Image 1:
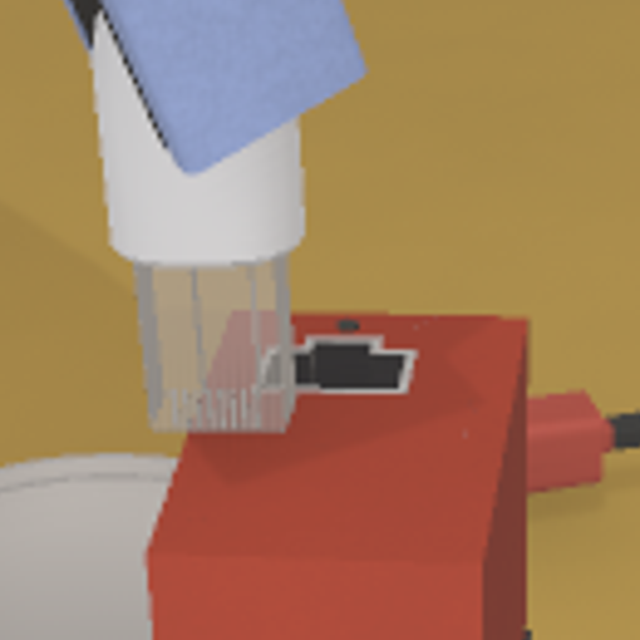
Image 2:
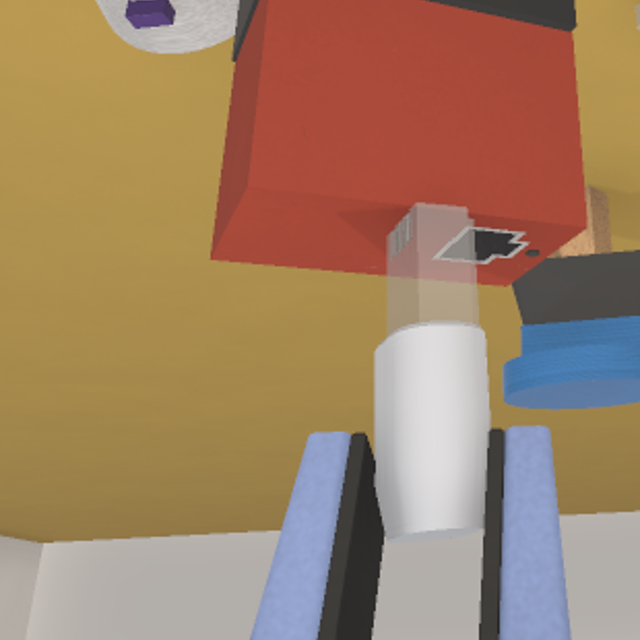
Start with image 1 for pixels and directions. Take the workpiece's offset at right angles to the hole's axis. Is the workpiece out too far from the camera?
No
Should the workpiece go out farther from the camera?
Yes
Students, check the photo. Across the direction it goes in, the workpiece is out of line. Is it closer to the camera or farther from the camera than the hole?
Closer
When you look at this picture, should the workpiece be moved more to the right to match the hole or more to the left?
right
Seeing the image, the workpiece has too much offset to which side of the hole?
The left
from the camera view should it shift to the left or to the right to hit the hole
to the right
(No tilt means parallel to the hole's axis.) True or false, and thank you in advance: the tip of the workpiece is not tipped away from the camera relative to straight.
True
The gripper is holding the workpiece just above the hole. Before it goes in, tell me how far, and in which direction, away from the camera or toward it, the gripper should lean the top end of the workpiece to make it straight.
2 degrees, toward the camera
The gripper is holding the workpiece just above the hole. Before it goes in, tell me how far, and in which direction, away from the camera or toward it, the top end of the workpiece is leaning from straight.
2 degrees, away from the camera
